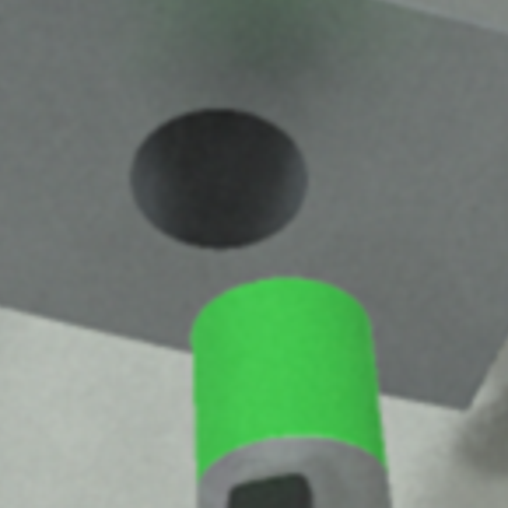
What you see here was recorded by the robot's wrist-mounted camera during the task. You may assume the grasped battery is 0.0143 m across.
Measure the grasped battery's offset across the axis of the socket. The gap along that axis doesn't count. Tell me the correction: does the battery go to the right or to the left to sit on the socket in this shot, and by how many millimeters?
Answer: To the left, 5.2 millimeters
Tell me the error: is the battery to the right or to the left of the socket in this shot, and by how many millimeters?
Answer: To the right, 5.2 millimeters
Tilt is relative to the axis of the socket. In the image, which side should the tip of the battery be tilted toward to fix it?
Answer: Right
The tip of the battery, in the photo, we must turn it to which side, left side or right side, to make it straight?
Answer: right
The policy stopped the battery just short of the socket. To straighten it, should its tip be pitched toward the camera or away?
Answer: Its tip should be pitched away from the camera.
